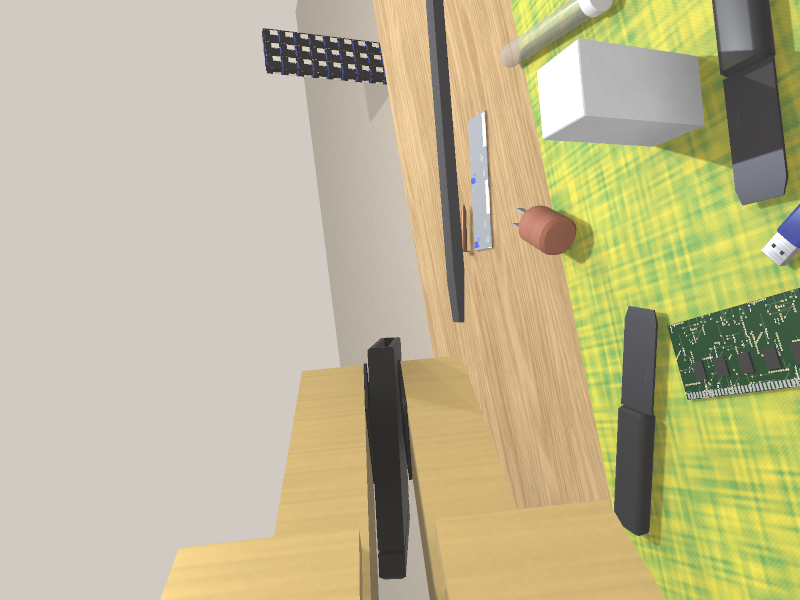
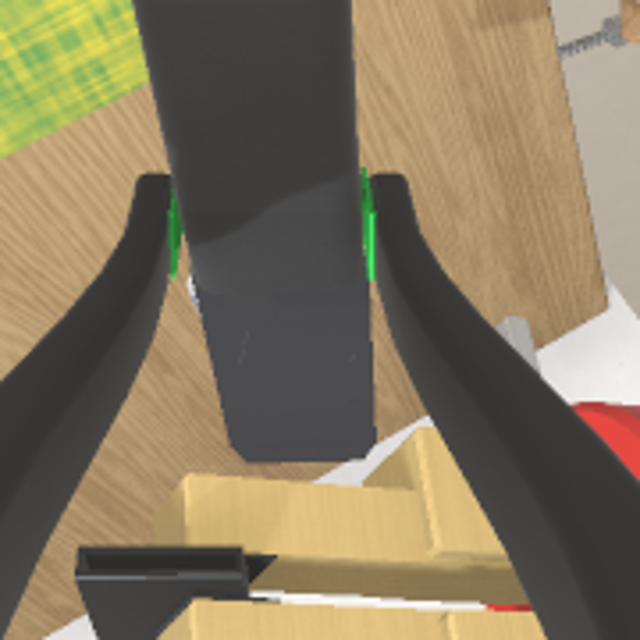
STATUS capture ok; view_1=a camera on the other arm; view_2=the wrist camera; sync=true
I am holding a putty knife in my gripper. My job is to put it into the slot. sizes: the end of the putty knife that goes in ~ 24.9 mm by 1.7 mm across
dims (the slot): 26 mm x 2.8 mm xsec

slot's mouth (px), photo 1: (385, 341)
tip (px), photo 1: (458, 322)
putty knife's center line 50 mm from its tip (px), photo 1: (436, 46)
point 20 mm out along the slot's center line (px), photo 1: (381, 253)
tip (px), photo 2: (305, 460)
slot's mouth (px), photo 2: (159, 561)
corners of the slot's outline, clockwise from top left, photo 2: (84, 553), (235, 552), (235, 569), (82, 570)
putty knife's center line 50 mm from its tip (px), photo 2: (286, 316)
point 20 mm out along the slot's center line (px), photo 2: (146, 512)
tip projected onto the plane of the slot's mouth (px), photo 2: (306, 472)
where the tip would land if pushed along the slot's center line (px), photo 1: (459, 349)
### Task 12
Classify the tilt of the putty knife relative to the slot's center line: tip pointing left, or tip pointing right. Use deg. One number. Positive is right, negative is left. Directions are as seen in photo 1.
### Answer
1
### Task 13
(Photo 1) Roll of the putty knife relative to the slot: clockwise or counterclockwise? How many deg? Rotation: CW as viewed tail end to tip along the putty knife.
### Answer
0°
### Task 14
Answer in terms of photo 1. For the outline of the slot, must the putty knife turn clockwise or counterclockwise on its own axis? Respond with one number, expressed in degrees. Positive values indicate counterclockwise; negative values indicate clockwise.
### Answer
0
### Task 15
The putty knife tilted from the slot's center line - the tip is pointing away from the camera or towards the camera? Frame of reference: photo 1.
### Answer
towards
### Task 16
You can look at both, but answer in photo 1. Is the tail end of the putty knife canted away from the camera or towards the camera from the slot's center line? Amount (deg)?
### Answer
away, 2°
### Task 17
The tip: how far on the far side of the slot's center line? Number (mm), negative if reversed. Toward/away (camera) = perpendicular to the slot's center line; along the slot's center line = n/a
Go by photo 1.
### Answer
-25.5
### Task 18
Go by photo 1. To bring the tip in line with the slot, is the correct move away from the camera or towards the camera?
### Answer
away
